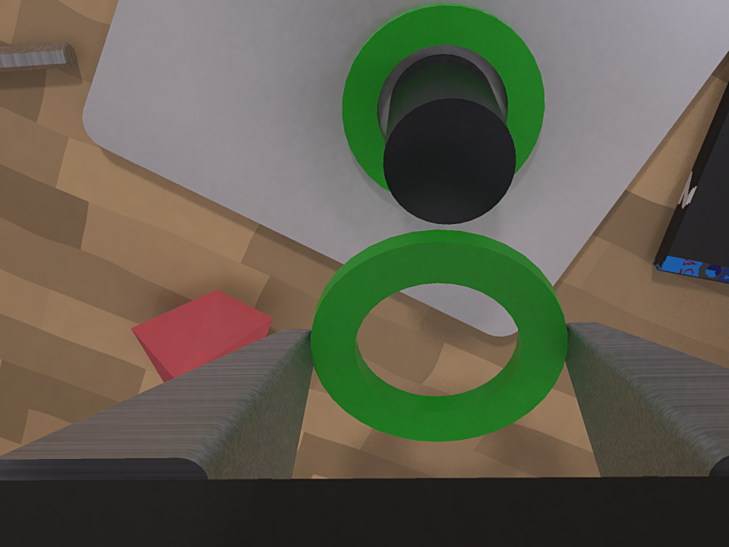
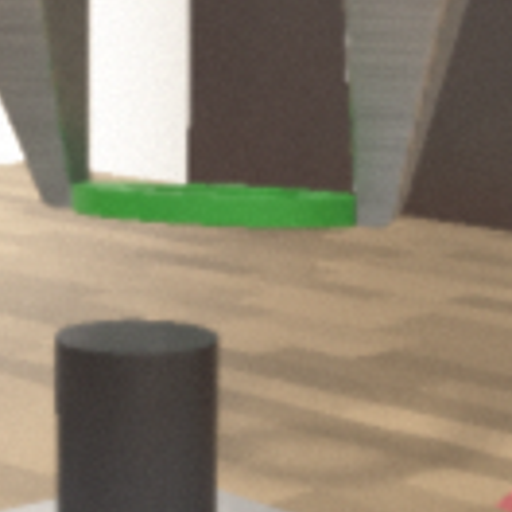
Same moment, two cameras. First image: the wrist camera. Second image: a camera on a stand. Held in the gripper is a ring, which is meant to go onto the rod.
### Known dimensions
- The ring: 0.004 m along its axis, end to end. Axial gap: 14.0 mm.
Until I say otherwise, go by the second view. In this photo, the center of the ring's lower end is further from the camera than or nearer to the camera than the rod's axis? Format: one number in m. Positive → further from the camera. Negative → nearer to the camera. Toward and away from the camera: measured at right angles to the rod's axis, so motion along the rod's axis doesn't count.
0.0273

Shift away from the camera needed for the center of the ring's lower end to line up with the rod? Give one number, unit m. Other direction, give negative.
-0.0273

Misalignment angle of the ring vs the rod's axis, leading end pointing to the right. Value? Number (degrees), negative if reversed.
-2

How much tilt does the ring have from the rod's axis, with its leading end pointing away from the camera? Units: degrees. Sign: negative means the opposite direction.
-5

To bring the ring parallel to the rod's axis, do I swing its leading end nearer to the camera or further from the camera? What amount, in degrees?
further, 5 degrees
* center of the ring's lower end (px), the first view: (436, 336)
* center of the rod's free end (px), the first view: (449, 164)
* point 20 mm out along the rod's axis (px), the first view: (454, 203)
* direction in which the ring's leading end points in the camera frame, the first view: [0.05, -0.54, 0.84]
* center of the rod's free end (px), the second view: (137, 335)
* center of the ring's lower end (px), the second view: (217, 218)
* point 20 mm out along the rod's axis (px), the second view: (137, 203)
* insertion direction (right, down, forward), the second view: [-0.02, 0.96, 0.30]
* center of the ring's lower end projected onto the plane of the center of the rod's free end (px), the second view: (216, 302)
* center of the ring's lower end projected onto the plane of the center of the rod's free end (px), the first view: (434, 300)
